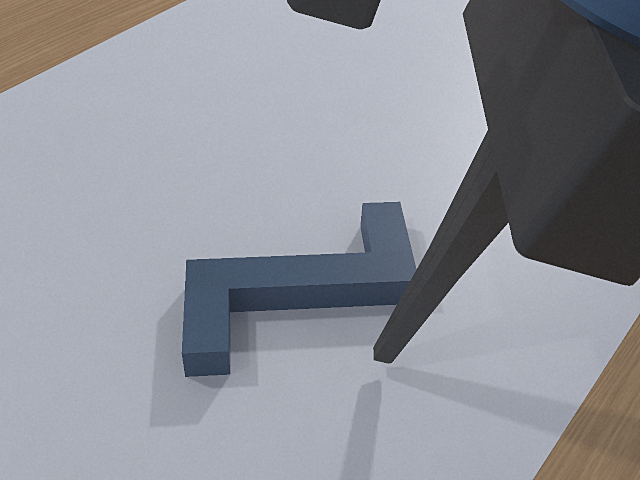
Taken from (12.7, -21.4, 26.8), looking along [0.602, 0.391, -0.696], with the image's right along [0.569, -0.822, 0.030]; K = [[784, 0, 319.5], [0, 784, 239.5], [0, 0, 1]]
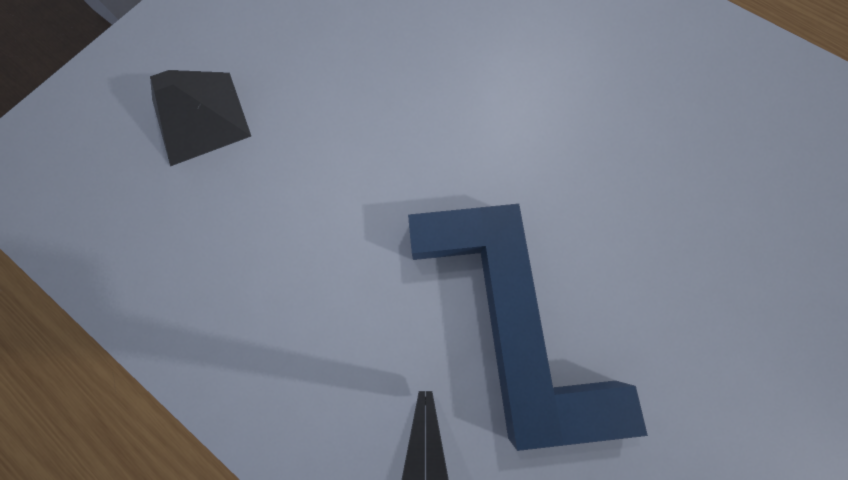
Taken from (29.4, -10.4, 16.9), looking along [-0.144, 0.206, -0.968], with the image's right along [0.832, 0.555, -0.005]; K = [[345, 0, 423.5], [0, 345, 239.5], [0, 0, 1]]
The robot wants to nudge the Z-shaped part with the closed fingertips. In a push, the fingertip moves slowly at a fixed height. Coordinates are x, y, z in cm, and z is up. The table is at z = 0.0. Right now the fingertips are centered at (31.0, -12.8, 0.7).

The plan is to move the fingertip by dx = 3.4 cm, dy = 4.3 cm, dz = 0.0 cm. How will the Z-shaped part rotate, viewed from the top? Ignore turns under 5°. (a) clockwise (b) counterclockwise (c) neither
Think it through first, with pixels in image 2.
The push goes from (425, 398) to (543, 357).
In image 2, it goes mostly right.
The center of mass is at (513, 317).
The push's line passes below the center of mass.
Pushing right, below the center of mass, turns it counterclockwise.
Answer: b
